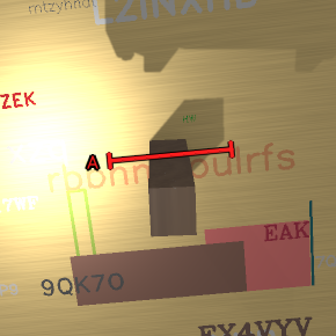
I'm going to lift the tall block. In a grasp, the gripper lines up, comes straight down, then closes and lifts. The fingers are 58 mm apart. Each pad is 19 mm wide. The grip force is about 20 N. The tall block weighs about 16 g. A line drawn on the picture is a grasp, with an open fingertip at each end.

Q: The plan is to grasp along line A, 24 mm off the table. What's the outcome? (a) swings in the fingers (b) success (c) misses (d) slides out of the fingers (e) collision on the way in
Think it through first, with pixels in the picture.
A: Open fingertips: (109, 160) and (231, 149)
Way in: clear.
The fingers overlap it by 43 mm from their tips.
Width at the pads: 19 mm
Once gripped, the pads press on it about 10° from head-on.
Weight: about 16 g
Center of mass: (170, 182), 8 mm horizontally from the middle of where it's gripped
The pads can hold that.
Answer: b
